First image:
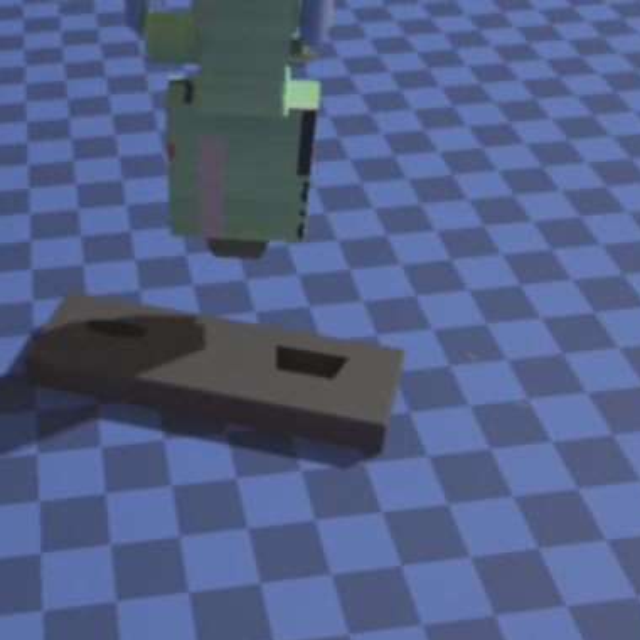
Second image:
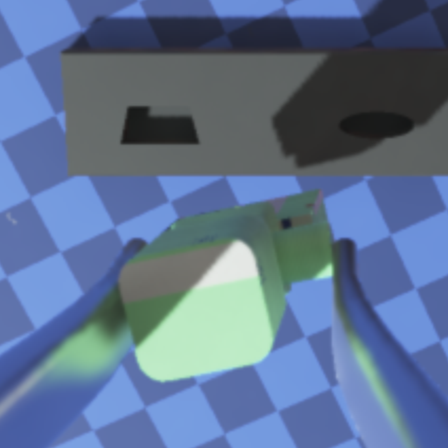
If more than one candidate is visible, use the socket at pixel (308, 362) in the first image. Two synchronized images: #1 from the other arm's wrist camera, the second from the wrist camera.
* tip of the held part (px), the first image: (237, 248)
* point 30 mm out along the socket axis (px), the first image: (319, 233)
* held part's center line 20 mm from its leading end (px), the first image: (240, 164)
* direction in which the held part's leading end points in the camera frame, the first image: [0.00, 0.58, 0.81]
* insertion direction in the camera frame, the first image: [0.02, 0.66, 0.75]
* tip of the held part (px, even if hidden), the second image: (257, 221)
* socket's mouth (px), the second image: (159, 125)
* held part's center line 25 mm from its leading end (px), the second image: (239, 246)
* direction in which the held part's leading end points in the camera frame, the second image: [0.04, -0.18, 0.98]
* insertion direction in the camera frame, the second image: [0.00, -0.26, 0.96]
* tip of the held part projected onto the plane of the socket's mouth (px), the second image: (261, 204)
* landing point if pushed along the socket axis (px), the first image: (236, 302)

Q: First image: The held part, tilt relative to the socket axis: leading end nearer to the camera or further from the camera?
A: further

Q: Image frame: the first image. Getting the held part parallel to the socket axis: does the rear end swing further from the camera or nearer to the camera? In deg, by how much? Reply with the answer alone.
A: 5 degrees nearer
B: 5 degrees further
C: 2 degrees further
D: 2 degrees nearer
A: B

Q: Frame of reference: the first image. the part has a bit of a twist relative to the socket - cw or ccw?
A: ccw

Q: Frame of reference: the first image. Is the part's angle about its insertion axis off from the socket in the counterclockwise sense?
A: Yes.

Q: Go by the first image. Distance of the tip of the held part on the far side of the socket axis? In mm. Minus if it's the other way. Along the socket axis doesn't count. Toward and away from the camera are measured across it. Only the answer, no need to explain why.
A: 19

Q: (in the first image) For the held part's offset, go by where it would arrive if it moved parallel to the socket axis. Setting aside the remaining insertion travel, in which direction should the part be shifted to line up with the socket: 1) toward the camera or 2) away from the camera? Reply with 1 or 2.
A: 1

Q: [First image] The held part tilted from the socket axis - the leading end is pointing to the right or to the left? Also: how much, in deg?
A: 1 degree left

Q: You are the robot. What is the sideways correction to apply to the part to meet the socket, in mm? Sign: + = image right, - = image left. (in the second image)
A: -20 mm
